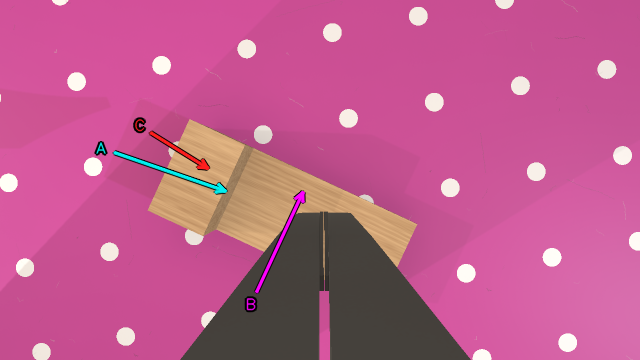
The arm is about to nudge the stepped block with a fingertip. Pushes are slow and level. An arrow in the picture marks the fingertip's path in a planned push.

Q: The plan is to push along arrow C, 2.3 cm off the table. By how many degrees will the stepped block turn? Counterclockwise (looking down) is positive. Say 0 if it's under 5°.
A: 0
